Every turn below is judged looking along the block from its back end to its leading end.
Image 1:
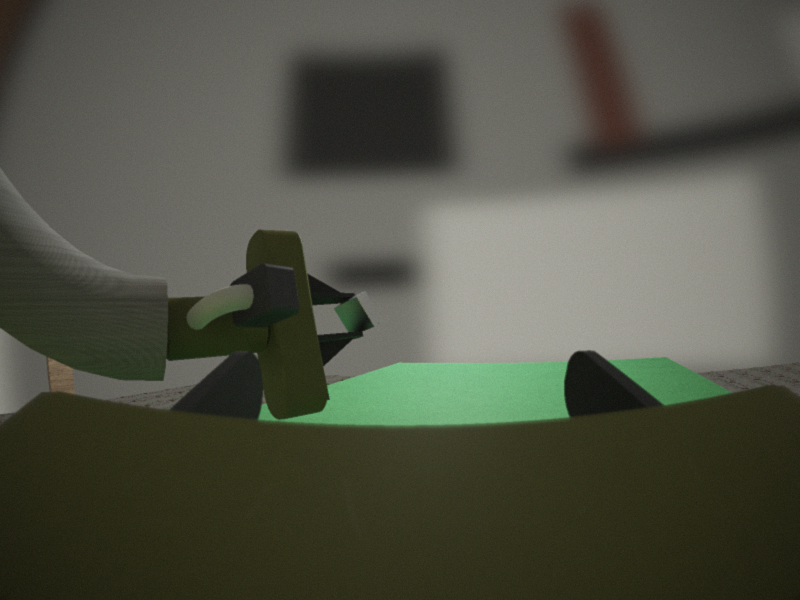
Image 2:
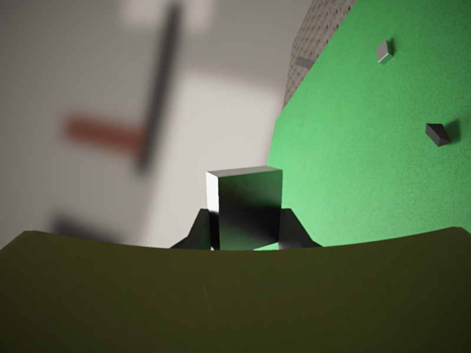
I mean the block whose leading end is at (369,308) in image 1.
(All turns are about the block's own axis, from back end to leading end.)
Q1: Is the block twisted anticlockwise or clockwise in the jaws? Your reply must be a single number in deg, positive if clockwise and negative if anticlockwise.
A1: 26

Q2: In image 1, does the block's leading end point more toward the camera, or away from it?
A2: Toward
